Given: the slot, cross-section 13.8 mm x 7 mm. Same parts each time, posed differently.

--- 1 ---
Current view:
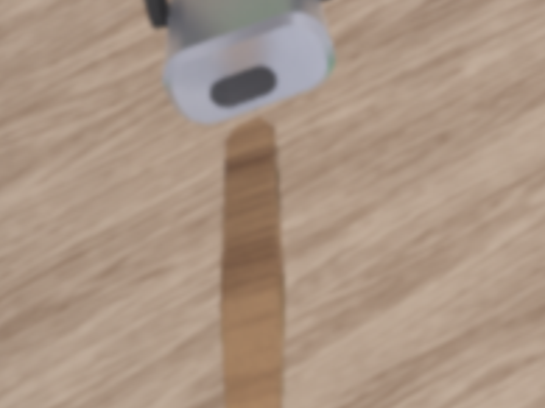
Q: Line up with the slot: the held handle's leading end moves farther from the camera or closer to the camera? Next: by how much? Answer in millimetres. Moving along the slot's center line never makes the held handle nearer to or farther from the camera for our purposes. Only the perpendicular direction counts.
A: 2 mm closer

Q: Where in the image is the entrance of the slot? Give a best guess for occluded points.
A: (243, 87)

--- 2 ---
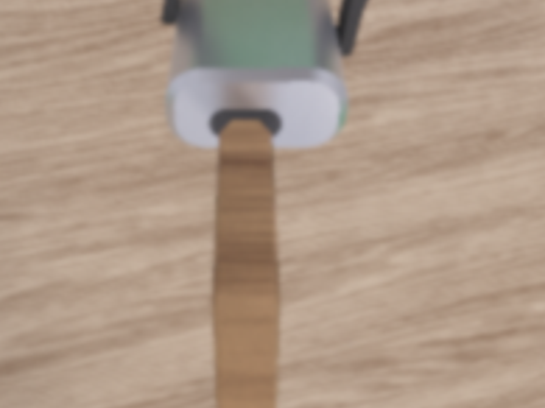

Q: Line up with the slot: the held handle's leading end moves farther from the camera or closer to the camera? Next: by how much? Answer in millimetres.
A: 0 mm

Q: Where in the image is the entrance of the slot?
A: (245, 124)

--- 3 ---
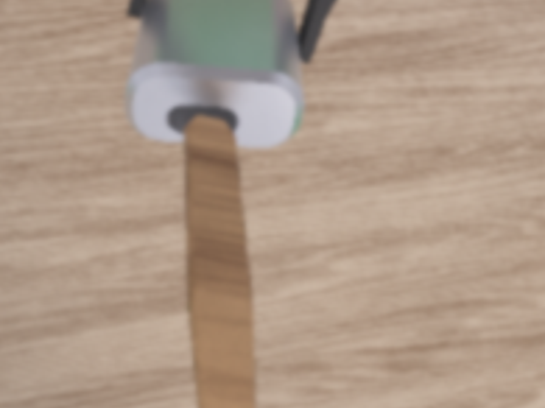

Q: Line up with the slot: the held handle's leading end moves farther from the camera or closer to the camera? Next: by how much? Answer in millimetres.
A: 2 mm farther

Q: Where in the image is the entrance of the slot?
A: (202, 120)

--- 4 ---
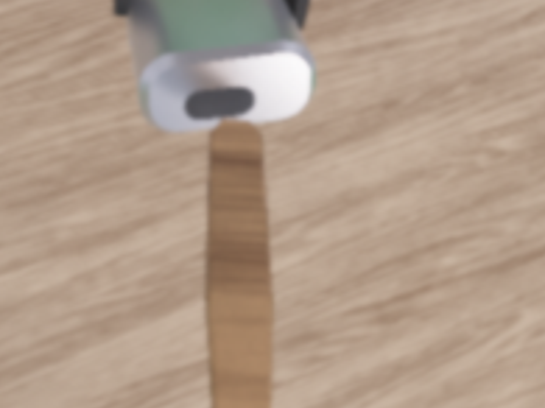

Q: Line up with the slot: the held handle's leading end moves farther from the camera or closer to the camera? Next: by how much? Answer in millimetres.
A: 2 mm closer

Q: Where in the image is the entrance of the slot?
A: (220, 103)

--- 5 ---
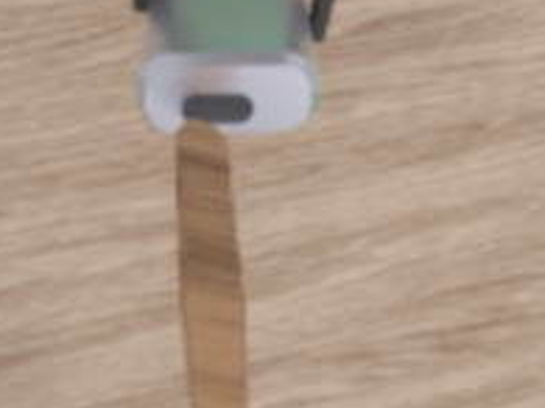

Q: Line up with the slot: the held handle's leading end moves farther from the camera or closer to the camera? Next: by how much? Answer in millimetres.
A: 3 mm closer

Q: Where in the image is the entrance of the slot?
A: (217, 109)

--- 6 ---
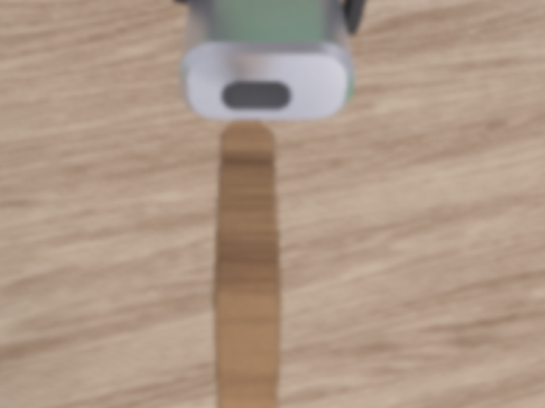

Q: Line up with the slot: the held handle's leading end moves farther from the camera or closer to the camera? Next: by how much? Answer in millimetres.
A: 0 mm

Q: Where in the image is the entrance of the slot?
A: (256, 96)

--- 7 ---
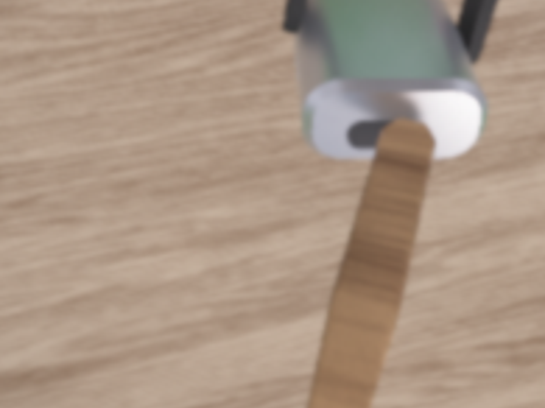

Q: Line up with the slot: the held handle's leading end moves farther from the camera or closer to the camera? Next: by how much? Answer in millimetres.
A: 2 mm farther

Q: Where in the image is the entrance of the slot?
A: (383, 134)

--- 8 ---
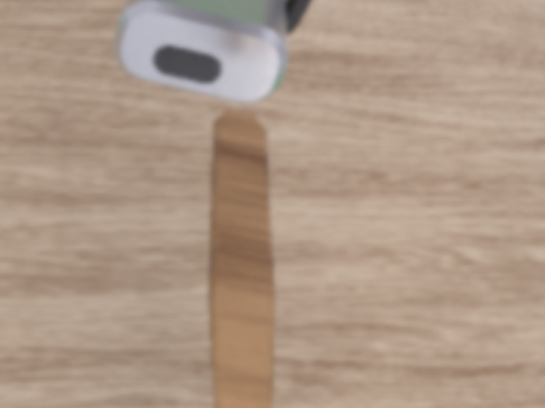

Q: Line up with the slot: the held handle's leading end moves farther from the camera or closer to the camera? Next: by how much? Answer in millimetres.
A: 3 mm closer

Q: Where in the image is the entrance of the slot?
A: (187, 64)
